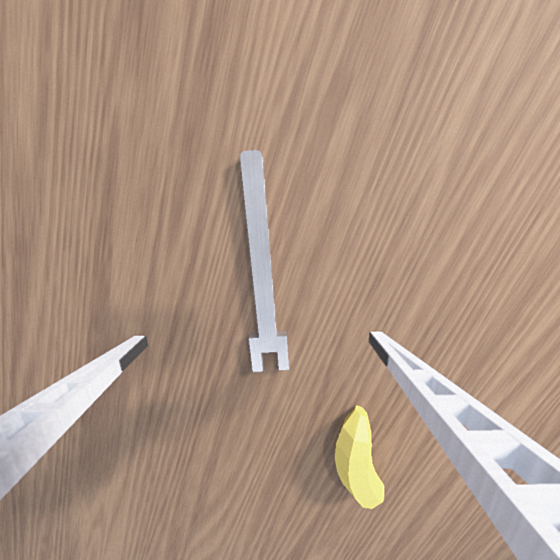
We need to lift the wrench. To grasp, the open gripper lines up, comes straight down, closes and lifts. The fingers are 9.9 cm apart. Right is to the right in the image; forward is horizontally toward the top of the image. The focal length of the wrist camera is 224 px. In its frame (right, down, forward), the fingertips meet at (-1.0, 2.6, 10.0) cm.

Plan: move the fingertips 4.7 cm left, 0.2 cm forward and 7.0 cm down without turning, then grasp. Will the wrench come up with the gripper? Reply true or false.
false
